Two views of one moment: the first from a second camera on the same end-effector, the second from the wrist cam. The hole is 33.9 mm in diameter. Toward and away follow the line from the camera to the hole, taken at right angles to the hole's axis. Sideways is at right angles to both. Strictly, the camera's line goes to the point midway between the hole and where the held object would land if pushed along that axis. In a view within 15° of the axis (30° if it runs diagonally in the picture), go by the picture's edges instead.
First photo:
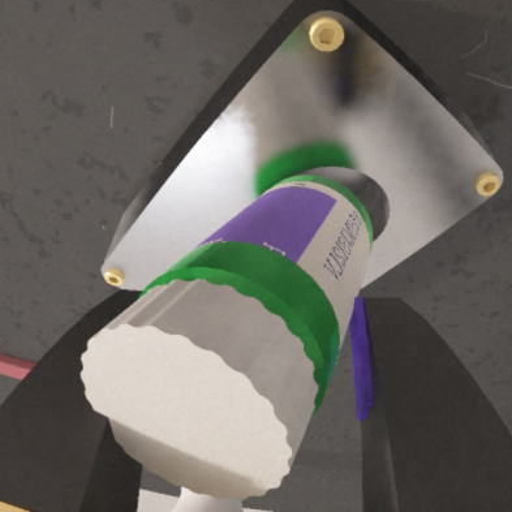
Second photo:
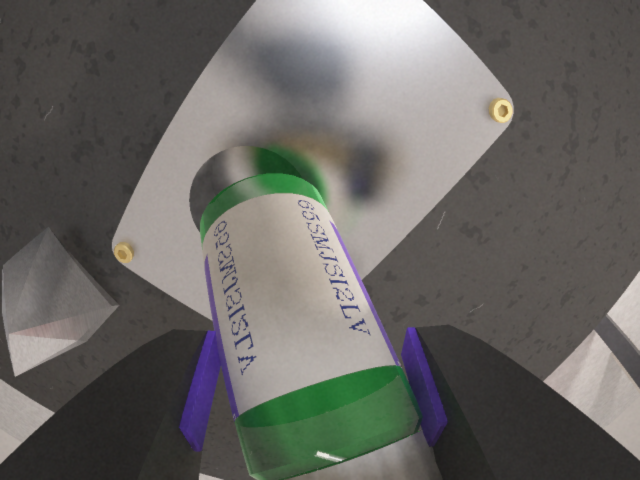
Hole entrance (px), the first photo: (328, 217)
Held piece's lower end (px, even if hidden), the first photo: (312, 232)
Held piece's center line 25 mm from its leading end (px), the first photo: (284, 274)
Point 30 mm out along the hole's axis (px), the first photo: (336, 307)
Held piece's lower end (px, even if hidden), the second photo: (261, 218)
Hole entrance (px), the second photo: (248, 207)
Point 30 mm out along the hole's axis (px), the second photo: (223, 266)
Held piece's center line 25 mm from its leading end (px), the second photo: (287, 303)
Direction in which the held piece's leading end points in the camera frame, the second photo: [-0.32, -0.74, 0.59]
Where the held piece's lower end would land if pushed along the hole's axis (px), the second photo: (264, 208)
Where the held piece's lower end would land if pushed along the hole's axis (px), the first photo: (312, 215)
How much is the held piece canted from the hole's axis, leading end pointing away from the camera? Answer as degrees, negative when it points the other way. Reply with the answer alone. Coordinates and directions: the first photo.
24.9
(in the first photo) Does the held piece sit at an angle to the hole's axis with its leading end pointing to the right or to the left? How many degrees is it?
13.9 deg right
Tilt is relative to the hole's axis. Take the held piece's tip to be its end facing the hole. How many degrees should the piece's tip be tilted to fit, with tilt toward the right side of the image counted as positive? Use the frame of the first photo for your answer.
-13.9°
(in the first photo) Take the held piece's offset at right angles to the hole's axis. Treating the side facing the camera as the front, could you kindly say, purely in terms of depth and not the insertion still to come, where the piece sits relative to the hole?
In front of it
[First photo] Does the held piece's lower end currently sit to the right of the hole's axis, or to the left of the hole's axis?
Left
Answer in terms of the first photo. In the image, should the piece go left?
No
